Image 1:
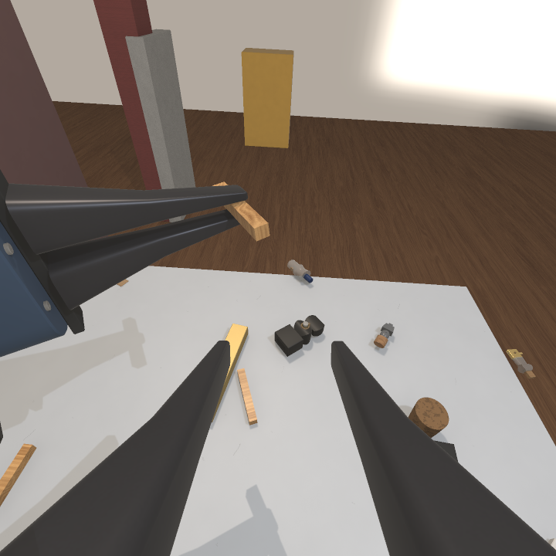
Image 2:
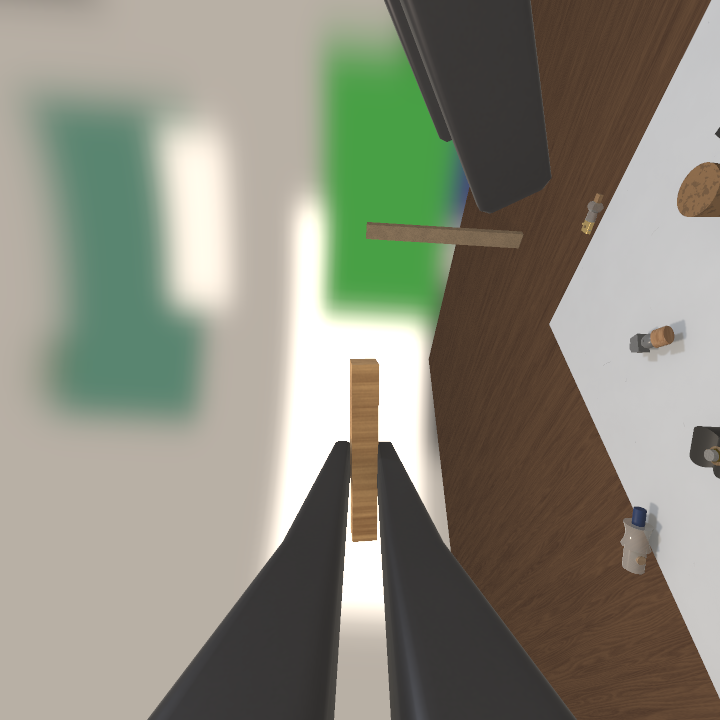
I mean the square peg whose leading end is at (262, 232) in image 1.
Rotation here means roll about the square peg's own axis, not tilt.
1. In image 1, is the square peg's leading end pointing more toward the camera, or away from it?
Toward
